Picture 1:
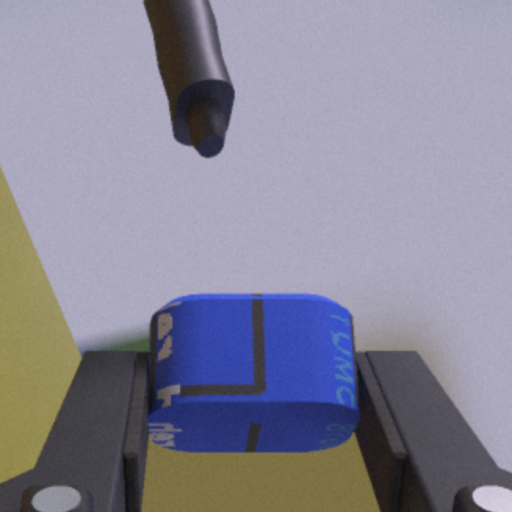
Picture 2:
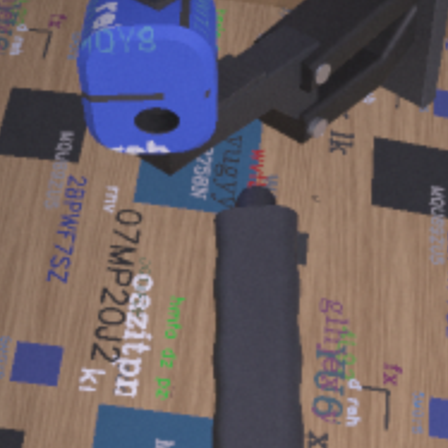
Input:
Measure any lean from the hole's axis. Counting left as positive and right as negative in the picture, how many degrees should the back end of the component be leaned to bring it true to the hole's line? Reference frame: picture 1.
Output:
-11°

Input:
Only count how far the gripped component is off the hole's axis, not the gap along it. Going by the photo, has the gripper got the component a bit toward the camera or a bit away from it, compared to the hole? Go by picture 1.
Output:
A bit toward the camera, 17 mm.

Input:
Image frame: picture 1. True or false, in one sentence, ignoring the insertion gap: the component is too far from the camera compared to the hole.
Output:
False, it is not too far from the camera.

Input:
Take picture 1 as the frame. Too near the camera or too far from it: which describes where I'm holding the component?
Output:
Too near the camera.
